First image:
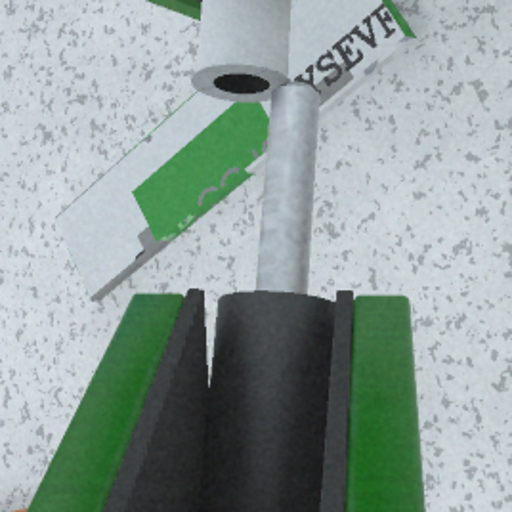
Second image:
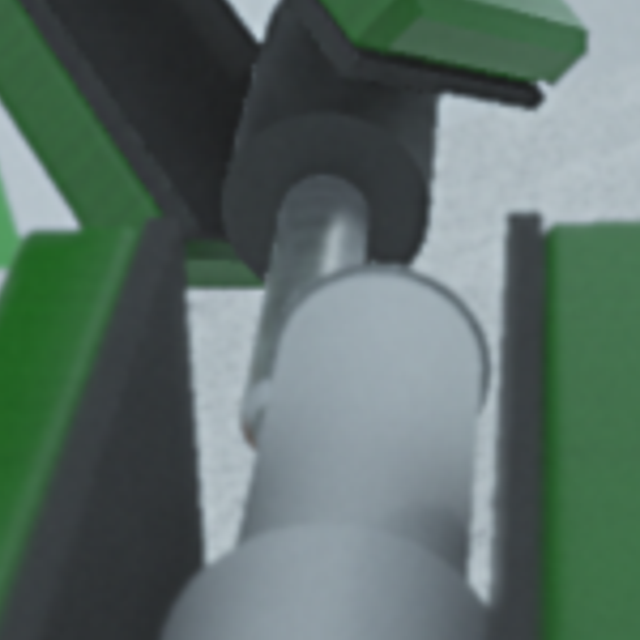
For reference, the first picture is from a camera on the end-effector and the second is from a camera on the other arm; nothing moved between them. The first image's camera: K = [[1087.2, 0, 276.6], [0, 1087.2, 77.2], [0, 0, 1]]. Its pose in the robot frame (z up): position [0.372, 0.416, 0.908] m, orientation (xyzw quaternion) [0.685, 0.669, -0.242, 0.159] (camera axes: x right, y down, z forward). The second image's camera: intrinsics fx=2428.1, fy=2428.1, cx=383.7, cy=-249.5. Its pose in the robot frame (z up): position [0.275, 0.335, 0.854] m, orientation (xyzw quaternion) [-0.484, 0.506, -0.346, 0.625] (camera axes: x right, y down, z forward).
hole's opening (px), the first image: [241, 83]
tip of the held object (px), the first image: [296, 88]
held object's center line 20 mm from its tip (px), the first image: [278, 332]
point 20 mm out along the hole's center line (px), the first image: [226, 325]
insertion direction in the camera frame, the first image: [0.04, -0.93, 0.37]
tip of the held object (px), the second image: [288, 430]
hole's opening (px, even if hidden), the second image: [379, 367]
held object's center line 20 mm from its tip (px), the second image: [329, 189]
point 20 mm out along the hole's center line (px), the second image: [409, 152]
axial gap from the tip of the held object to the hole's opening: 0.6 mm
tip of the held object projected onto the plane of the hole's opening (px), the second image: [287, 437]
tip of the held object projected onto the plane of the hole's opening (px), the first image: [296, 82]
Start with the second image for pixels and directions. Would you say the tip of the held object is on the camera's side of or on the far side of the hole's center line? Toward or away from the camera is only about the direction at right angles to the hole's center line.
far side
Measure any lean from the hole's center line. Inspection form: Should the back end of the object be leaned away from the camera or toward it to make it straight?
The back end should be leaned 2° away from the camera.
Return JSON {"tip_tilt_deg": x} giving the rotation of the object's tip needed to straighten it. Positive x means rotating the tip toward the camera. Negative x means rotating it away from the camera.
{"tip_tilt_deg": 2}
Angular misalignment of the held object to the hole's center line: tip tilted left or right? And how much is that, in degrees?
1° right
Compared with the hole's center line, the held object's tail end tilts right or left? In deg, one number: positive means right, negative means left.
-1
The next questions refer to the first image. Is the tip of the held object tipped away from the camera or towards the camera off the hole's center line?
away
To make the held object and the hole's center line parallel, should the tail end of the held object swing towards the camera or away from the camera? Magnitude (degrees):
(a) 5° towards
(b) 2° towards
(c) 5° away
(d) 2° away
d
